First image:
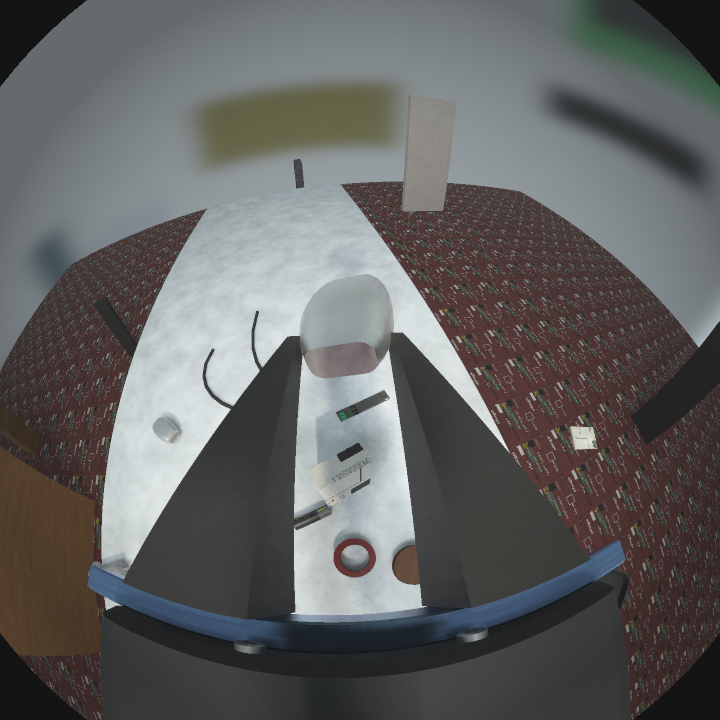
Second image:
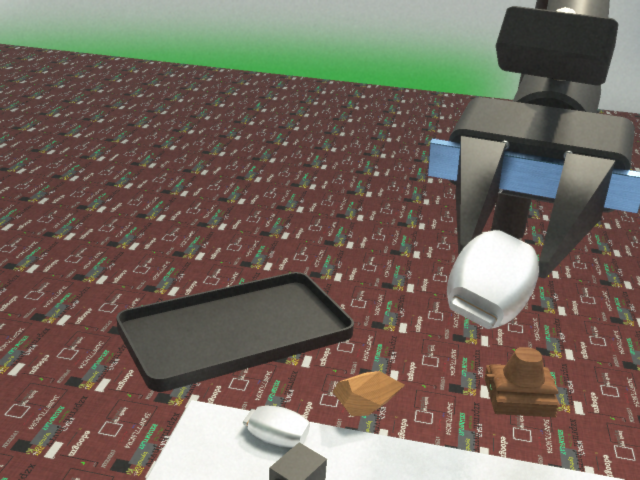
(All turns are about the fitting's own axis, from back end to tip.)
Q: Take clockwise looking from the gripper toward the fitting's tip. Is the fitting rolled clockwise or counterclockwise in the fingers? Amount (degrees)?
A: Counterclockwise, 13.9°
